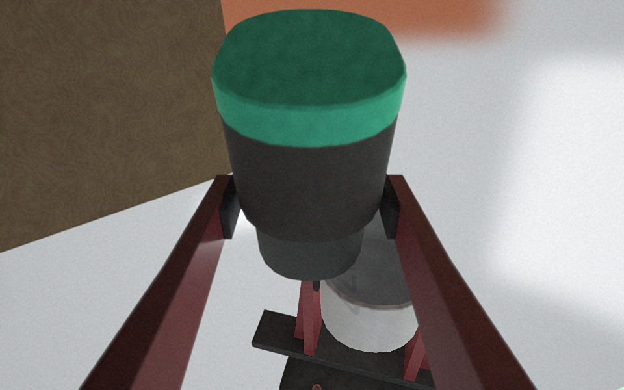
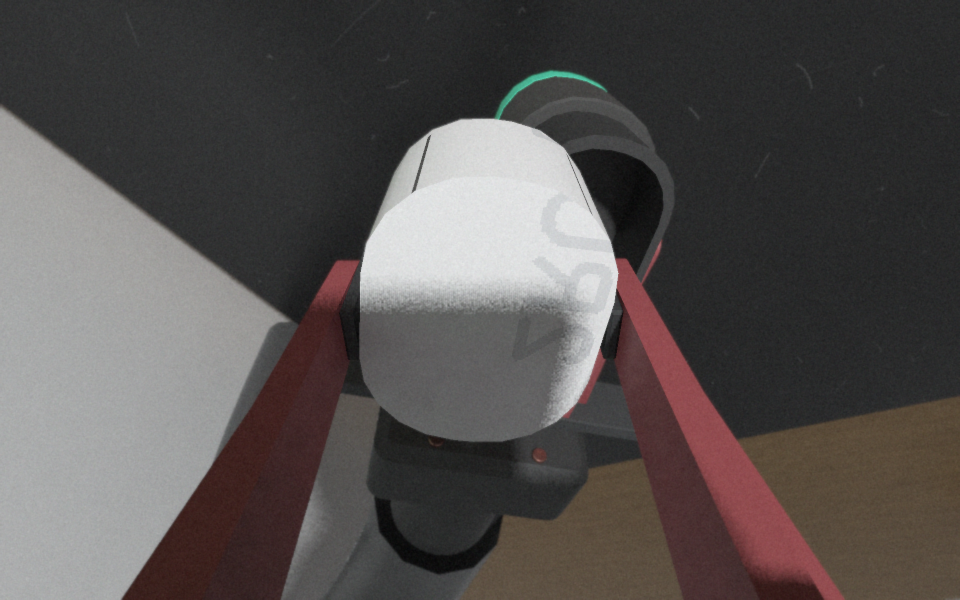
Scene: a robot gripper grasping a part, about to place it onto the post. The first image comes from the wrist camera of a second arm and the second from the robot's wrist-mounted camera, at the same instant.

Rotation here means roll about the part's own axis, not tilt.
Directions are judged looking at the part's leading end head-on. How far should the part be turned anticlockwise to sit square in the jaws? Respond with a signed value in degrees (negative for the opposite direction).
-8.2
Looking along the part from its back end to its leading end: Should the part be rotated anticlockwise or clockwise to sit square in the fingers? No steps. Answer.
anticlockwise
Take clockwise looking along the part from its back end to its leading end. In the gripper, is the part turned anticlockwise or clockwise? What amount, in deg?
clockwise, 8.2°
